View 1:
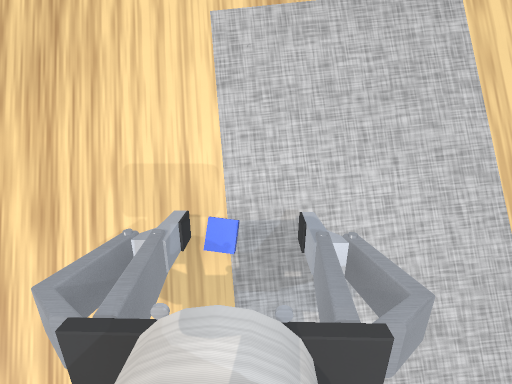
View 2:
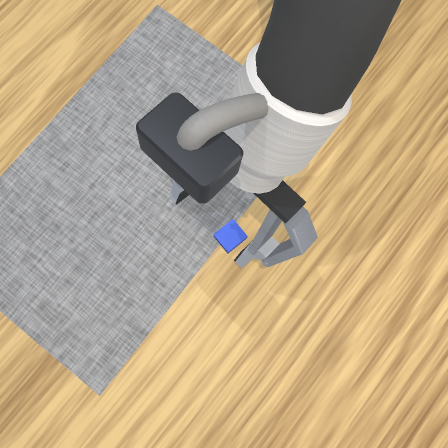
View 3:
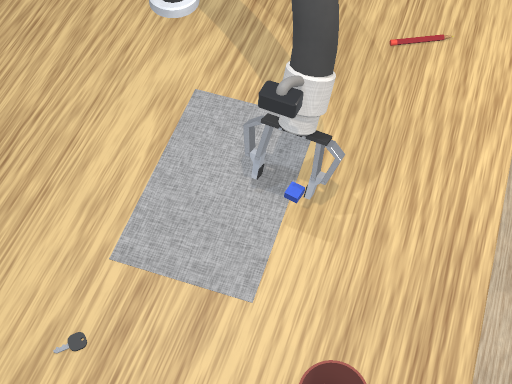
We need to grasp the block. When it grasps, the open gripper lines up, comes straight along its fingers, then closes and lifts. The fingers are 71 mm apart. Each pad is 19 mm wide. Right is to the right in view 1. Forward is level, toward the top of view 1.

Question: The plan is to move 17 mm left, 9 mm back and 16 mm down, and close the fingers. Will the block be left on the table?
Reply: No.

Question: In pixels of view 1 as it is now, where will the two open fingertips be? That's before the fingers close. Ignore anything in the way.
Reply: (171, 236) and (270, 237)

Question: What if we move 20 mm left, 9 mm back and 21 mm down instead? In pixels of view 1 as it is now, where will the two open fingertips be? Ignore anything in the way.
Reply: (170, 235) and (266, 237)
